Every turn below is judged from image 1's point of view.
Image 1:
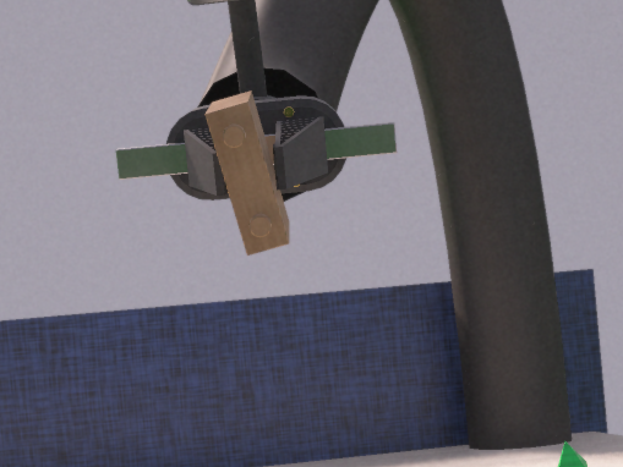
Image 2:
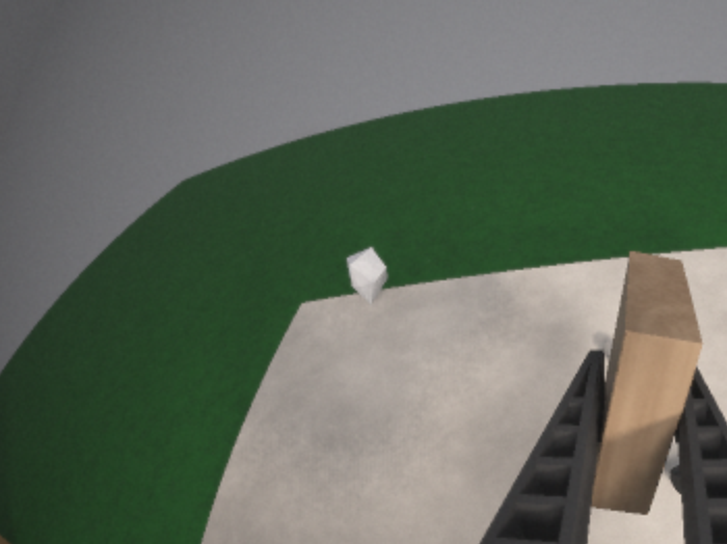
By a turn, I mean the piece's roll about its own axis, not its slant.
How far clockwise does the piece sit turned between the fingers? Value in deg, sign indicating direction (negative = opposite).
-11

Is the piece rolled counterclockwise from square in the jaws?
Yes
